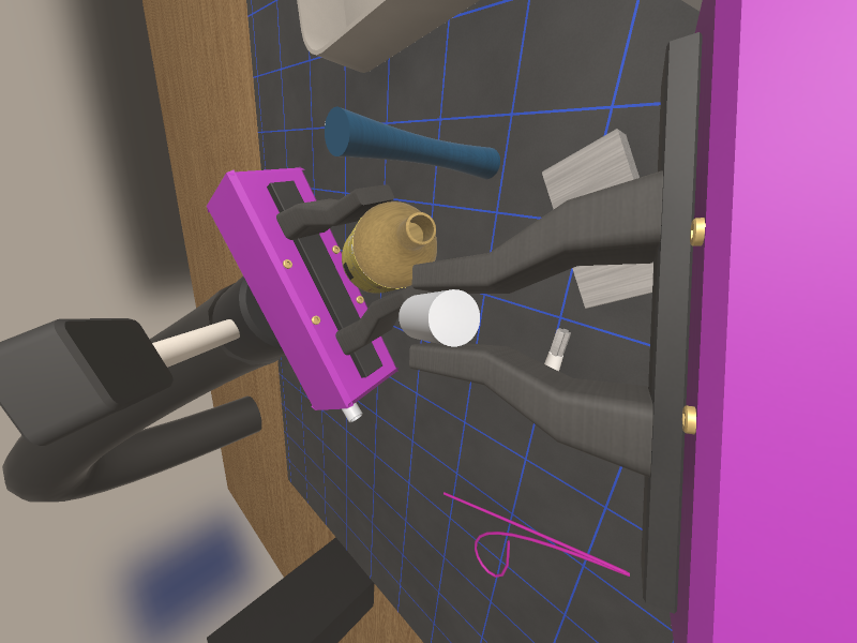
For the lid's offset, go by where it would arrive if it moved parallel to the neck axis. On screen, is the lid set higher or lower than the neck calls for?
lower

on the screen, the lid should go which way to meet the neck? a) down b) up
b

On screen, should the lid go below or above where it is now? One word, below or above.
above

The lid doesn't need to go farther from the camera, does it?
Yes, it does.

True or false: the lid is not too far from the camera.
True

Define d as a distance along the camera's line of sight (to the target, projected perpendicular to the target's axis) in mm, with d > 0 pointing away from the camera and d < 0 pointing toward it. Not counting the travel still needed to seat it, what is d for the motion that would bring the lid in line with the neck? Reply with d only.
11.6
